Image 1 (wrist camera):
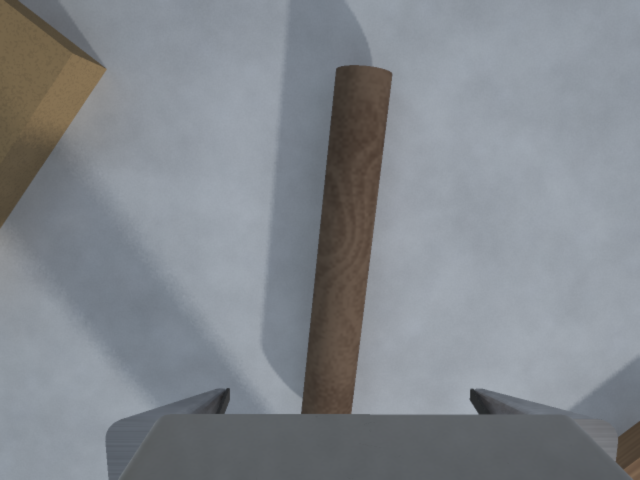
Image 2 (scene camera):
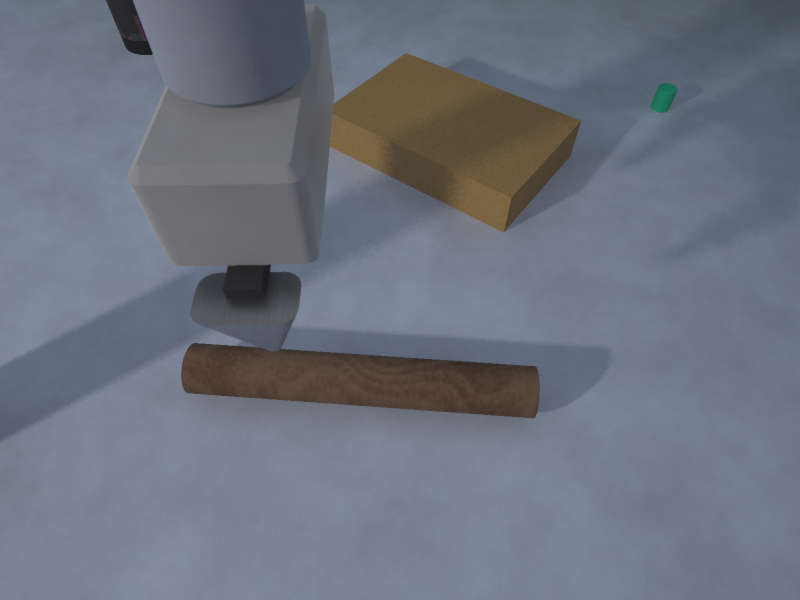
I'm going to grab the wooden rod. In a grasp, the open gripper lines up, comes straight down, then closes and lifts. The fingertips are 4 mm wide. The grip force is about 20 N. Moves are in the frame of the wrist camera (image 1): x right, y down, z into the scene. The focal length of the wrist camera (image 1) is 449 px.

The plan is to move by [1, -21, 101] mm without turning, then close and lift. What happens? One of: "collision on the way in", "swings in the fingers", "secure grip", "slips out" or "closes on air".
secure grip
